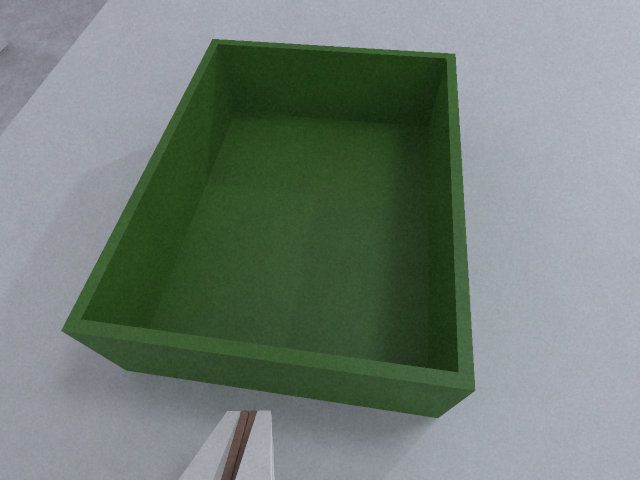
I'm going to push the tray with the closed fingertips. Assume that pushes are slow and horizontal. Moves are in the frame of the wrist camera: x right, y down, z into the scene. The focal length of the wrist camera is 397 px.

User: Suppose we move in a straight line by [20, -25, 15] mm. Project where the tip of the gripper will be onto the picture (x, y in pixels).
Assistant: [324, 331]

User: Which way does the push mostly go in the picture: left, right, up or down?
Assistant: up

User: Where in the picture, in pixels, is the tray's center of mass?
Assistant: [307, 206]

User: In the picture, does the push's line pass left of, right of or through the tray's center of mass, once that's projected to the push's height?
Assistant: Right of it

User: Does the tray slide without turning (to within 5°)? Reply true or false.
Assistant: false
